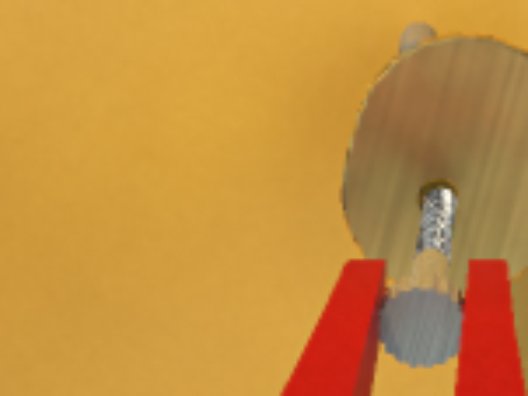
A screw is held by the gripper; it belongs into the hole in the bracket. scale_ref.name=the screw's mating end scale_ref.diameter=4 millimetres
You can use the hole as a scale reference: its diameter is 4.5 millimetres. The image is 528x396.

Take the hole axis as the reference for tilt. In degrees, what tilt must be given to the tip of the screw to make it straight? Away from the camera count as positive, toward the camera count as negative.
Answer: +11°
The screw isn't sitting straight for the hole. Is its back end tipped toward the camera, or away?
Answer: Away
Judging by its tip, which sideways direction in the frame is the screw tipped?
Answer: Right
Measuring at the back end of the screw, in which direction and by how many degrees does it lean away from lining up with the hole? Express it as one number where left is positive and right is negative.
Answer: +4°
